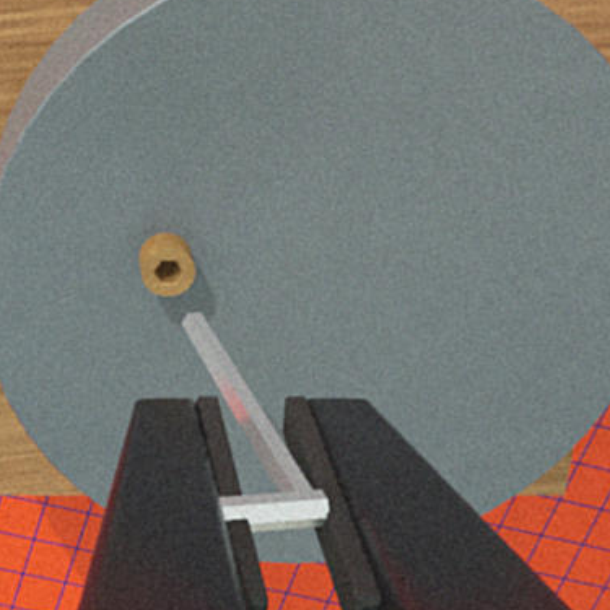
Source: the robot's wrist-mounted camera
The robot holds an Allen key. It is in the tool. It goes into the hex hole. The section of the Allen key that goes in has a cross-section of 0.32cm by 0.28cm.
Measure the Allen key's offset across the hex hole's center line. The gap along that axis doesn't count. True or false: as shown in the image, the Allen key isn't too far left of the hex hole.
True

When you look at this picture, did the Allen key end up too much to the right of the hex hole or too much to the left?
right

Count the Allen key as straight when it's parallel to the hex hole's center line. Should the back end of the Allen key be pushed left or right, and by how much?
Left, 8°

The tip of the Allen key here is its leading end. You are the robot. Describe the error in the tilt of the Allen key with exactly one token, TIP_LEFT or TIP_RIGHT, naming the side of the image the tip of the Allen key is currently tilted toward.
TIP_LEFT

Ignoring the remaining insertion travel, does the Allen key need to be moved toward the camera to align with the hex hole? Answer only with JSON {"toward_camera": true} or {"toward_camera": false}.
{"toward_camera": true}

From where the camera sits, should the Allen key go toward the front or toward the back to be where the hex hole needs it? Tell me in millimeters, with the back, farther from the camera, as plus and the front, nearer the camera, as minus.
-2.4 mm

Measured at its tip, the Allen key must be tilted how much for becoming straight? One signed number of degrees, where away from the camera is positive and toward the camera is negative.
-4°

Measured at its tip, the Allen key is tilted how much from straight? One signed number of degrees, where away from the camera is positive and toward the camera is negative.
+4°
